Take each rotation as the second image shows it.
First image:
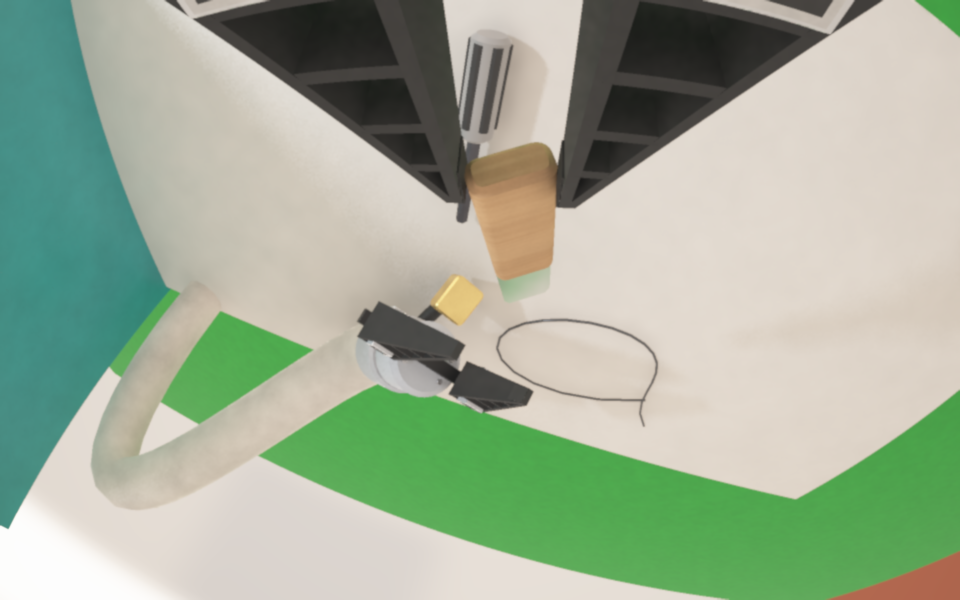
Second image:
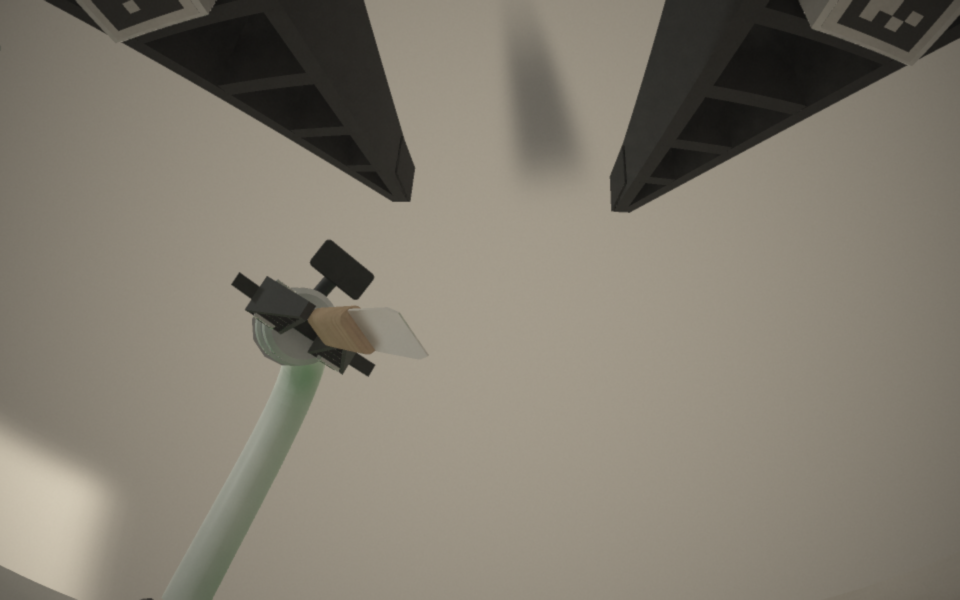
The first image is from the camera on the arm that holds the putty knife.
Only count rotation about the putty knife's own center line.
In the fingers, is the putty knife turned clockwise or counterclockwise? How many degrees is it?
clockwise, 20°
